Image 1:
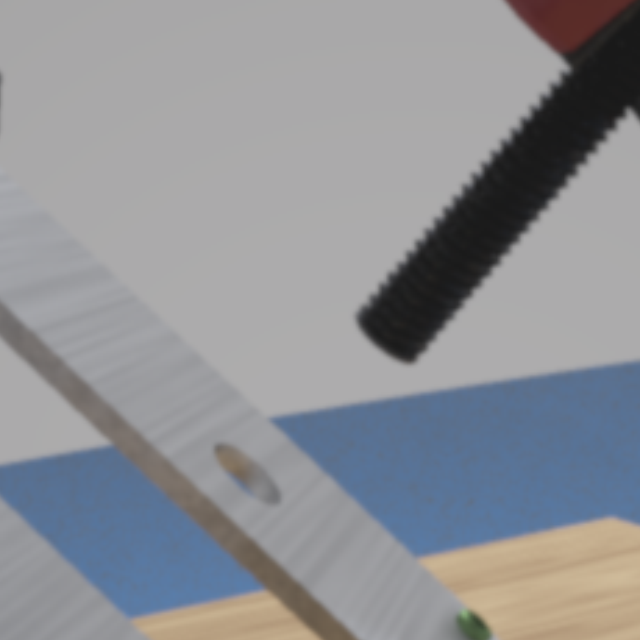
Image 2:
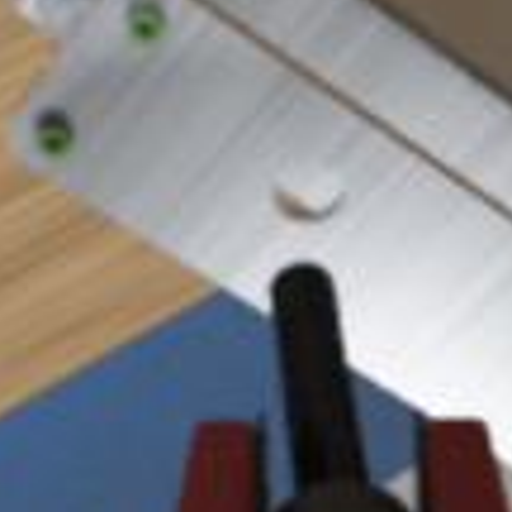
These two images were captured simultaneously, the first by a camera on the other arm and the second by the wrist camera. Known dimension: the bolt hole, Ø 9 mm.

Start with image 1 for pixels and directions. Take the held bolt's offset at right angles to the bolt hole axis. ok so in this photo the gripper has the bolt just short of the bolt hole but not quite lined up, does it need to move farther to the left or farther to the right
farther to the left
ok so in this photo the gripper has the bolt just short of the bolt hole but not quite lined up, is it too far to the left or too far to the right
too far to the right
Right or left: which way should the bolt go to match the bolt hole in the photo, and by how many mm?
Left, 0.9 mm
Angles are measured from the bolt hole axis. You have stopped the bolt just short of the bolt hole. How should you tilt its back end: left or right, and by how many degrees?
Right, 3°
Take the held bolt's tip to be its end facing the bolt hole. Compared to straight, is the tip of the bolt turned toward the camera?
No
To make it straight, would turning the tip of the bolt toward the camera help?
Yes
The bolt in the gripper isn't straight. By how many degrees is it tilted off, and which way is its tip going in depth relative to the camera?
5°, tip away from the camera
